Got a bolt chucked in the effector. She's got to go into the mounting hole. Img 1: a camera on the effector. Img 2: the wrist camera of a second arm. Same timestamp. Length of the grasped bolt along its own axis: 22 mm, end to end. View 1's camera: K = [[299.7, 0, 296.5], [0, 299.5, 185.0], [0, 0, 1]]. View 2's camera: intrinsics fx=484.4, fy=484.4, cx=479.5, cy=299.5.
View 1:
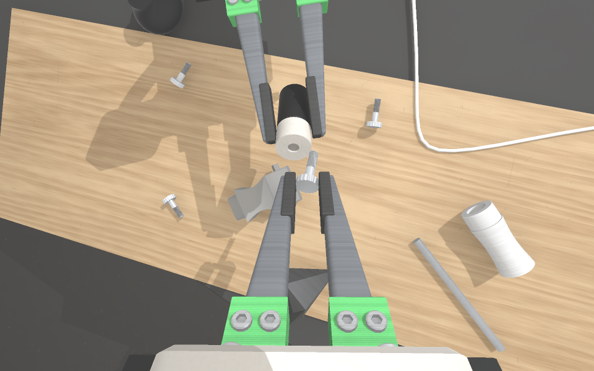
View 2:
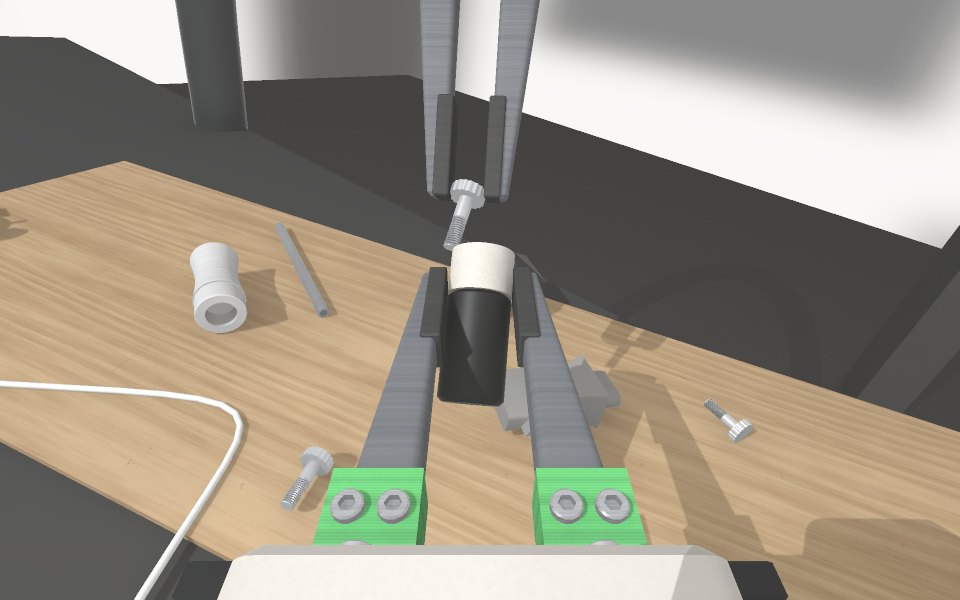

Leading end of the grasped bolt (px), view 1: (313, 153)
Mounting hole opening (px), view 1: (293, 147)
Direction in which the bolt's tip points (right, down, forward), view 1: [0.19, -0.82, 0.54]
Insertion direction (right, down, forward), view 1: [0.01, -0.79, 0.62]
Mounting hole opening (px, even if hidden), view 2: (483, 253)
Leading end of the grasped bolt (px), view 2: (450, 248)
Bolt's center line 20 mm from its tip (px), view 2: (467, 194)
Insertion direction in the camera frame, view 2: [-0.09, 0.97, -0.24]
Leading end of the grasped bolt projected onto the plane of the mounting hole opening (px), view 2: (449, 253)
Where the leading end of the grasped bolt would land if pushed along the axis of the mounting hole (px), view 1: (313, 150)
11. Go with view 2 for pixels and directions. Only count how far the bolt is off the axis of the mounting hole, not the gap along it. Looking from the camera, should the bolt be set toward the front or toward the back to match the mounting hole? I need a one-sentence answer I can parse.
It should be set toward the front.
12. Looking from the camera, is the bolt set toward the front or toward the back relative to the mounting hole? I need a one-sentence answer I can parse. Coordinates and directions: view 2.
It is set toward the back.
